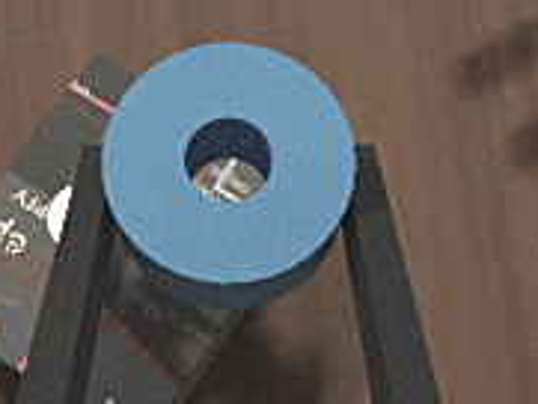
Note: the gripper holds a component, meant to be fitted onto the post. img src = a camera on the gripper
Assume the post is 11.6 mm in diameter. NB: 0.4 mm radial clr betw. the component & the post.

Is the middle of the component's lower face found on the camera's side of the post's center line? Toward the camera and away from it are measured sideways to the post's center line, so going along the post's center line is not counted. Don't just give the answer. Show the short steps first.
Lower end at (228, 197), post at (83, 217)
Gap along the axis ≈ 12.2 mm
Pushed straight on, it lands at (228, 218)
Its miss has a component of 31.5 px towards the camera
Scale that way ≈ 5.84 px/mm
Offset = 31.5 / 5.84 = 5.4 mm
Answer: Yes

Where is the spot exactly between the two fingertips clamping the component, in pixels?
(228, 174)

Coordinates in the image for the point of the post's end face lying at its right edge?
(117, 210)

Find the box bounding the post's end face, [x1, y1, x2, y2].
[47, 184, 118, 252]

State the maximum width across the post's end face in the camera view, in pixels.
71 px

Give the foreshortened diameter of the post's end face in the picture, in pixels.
67 px

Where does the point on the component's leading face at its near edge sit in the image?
(254, 306)

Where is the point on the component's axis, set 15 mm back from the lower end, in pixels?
(228, 166)

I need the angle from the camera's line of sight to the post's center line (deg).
17°

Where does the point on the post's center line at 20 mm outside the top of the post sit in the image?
(67, 181)
